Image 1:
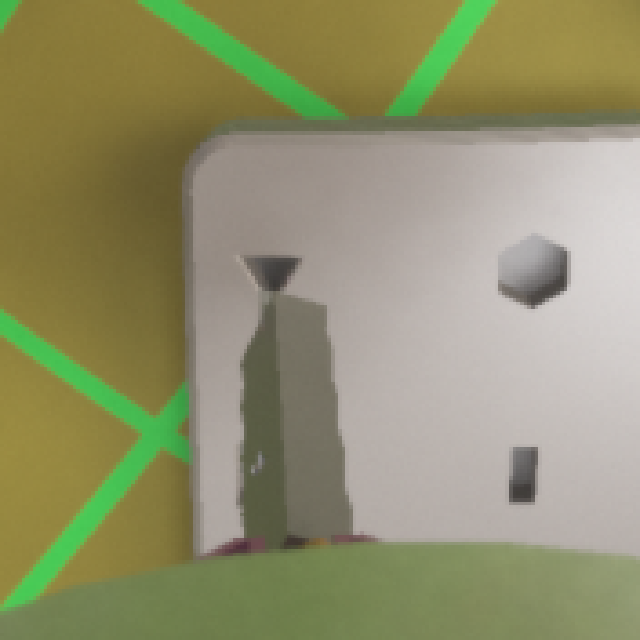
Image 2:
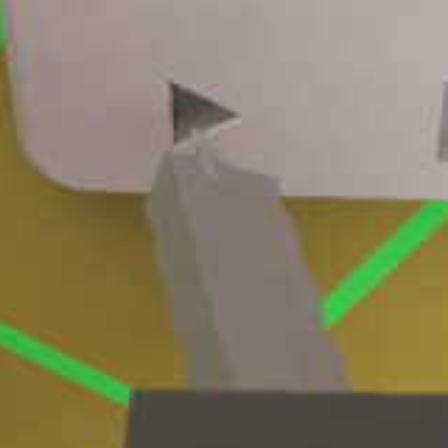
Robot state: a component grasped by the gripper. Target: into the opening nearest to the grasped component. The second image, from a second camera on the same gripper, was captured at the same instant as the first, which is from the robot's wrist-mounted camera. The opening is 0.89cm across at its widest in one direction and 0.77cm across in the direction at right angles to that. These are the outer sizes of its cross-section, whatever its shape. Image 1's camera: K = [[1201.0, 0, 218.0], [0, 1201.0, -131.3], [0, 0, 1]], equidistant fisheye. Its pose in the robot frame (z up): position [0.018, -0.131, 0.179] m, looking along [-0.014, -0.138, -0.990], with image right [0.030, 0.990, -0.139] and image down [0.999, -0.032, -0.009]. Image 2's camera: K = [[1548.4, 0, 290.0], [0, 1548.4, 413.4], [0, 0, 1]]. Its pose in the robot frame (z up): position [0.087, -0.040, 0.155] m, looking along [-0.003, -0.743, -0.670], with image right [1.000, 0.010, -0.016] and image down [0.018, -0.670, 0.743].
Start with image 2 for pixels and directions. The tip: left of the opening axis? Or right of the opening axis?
Right

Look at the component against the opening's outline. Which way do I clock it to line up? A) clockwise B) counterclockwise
B

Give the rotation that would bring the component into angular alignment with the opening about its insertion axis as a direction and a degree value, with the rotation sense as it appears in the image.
anticlockwise 22 deg

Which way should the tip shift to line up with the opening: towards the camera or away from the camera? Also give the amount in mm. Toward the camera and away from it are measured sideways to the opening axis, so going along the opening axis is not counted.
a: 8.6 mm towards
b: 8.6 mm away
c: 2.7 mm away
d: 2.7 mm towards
c

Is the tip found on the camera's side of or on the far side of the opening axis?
Camera's side

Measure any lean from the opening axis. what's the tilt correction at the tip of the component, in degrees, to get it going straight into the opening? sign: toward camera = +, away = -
+8°

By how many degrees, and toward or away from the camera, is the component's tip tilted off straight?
8 degrees, away from the camera.

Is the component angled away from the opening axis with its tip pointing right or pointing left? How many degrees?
Left, 12°

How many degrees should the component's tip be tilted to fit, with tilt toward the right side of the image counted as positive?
12°
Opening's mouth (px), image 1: (270, 274)
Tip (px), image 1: (281, 310)
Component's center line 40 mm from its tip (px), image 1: (293, 505)
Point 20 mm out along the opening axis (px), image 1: (255, 323)
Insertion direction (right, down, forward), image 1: [0.14, 0.01, 0.99]
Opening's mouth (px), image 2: (195, 116)
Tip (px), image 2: (201, 162)
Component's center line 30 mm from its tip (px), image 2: (252, 331)
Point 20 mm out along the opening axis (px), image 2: (184, 234)
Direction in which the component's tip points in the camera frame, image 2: [-0.20, -0.65, 0.74]
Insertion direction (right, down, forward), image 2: [0.02, -0.74, 0.67]
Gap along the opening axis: 11.3 mm
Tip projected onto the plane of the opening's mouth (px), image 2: (206, 98)
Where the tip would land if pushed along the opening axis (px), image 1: (288, 283)

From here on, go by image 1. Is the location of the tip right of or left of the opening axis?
Right
